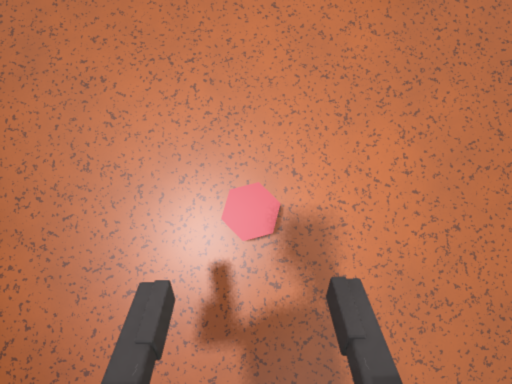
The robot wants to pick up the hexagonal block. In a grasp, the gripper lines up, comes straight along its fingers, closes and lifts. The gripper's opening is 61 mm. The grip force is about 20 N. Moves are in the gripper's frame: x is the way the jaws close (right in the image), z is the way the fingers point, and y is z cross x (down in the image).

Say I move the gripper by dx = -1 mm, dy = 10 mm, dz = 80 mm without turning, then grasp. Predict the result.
It's held firmly, and lifts cleanly.

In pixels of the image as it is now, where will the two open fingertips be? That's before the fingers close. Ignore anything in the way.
(201, 192) and (294, 191)

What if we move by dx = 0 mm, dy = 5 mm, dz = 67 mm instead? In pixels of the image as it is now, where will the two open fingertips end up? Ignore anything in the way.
(199, 198) and (299, 197)

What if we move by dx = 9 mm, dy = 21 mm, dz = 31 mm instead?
(210, 263) and (324, 261)

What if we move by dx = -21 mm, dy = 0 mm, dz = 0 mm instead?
(119, 290) and (275, 287)

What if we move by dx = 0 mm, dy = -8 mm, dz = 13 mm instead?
(176, 250) and (323, 248)
